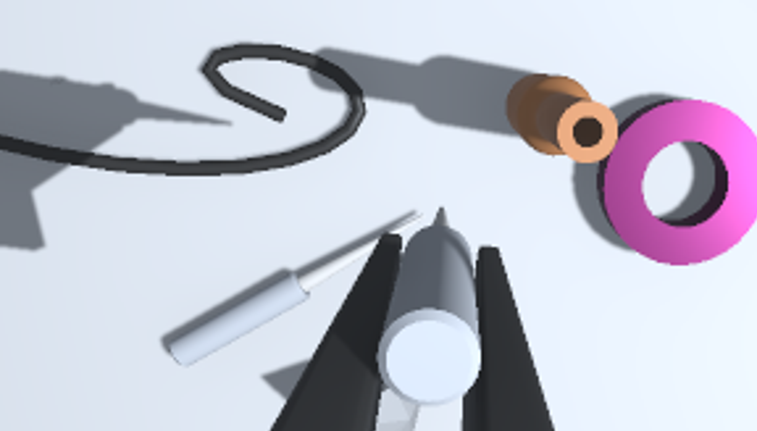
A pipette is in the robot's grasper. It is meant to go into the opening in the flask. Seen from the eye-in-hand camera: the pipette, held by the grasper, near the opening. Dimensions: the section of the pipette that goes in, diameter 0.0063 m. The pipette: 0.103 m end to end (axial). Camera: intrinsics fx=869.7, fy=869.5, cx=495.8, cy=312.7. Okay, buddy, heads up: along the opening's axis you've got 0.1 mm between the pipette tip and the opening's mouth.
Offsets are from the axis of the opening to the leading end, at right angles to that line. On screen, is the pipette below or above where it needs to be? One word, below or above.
below
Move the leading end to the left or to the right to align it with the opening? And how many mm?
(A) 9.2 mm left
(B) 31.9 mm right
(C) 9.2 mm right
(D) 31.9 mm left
B
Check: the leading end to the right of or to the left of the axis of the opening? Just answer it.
left
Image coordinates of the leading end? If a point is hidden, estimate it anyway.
(441, 209)
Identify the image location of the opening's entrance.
(587, 132)
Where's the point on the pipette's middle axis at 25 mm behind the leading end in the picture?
(440, 230)
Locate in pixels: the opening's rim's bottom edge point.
(587, 147)
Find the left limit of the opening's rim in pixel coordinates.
(572, 132)
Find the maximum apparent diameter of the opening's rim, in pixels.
32
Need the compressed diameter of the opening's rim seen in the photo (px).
30
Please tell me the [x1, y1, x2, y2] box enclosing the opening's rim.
[572, 116, 603, 147]
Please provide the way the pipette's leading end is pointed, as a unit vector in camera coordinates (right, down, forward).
[-0.05, -0.27, 0.96]
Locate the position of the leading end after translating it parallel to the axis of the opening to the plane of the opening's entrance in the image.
(441, 209)
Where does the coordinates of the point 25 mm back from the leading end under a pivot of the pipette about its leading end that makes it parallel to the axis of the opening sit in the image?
(440, 230)
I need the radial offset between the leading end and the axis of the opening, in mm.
36.0
